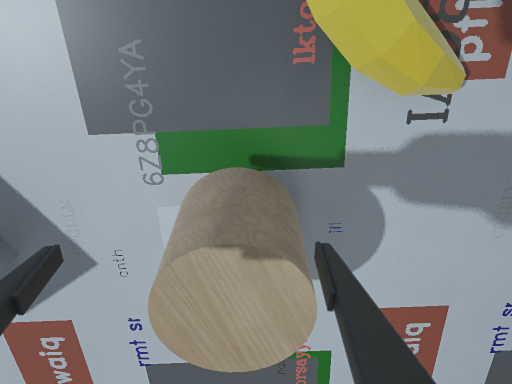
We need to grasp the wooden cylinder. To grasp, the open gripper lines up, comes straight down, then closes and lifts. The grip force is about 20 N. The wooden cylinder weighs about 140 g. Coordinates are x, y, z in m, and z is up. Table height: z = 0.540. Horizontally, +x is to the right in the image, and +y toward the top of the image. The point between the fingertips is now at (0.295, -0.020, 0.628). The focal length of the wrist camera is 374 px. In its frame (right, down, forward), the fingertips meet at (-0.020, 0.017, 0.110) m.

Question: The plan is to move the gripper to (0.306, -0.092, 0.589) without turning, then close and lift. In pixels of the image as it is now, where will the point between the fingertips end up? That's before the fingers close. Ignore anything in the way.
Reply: (236, 328)

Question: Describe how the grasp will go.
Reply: It slips out as the fingers close.

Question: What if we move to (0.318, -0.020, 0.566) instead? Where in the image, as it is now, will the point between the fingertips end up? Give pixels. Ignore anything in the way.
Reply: (262, 169)

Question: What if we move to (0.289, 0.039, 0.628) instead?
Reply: (142, 33)

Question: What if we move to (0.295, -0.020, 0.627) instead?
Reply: (189, 249)

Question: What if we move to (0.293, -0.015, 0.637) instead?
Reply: (176, 255)

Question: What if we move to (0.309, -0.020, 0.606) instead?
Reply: (238, 213)

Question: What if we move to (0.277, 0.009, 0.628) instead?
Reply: (112, 160)

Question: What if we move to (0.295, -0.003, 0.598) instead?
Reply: (198, 159)
